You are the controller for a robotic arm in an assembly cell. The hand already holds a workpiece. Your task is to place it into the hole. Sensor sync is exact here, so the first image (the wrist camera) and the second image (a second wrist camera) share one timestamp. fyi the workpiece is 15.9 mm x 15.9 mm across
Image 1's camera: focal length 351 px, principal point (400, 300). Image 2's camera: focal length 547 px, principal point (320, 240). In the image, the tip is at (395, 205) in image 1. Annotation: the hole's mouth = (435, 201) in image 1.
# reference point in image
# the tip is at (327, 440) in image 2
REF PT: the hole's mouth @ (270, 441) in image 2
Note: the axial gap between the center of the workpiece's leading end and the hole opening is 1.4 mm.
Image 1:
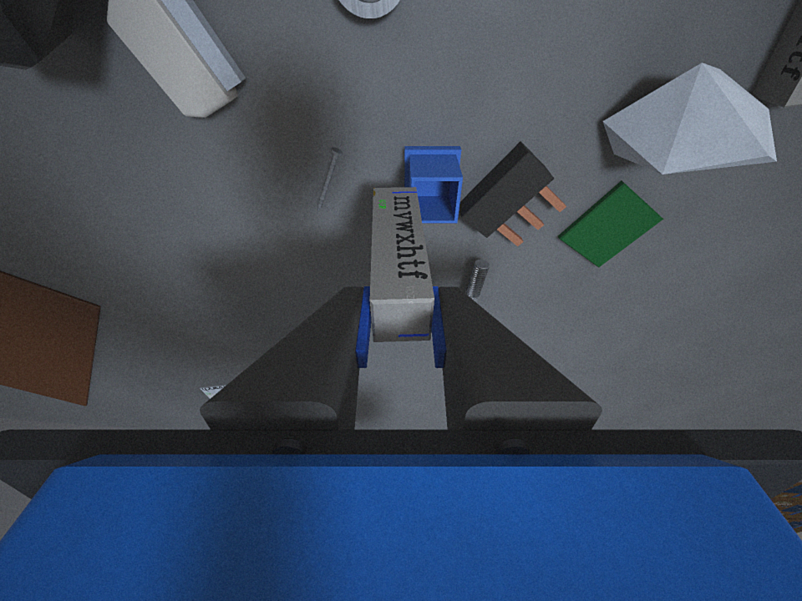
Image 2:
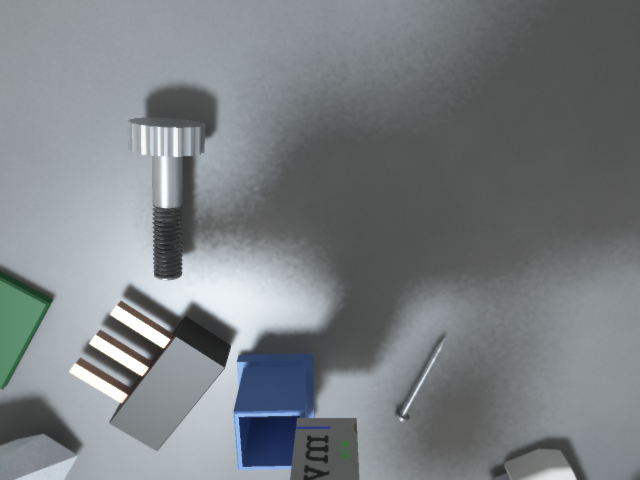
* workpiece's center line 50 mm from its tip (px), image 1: (400, 291)
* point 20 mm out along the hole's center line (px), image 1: (439, 229)
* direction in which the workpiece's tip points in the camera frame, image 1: [-0.04, -0.68, 0.73]
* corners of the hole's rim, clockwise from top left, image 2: (238, 416), (299, 415), (301, 465), (242, 466)
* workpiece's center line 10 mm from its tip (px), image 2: (326, 466)
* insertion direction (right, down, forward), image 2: [-0.01, -0.32, 0.95]
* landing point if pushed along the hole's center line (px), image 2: (327, 437)
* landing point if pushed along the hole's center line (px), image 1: (395, 204)

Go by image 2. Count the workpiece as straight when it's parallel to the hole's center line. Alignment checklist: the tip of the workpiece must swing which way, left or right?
left

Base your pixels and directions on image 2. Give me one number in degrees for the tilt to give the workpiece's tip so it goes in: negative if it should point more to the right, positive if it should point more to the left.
+2°

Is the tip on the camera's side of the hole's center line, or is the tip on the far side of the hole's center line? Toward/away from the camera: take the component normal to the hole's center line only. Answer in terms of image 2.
camera's side

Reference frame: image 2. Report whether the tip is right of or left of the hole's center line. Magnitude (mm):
right, 15.5 mm

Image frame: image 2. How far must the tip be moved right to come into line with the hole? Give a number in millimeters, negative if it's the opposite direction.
-15.5

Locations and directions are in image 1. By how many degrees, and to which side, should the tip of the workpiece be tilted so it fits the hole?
2° to the right

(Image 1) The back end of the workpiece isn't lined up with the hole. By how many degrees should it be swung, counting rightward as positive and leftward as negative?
-2°
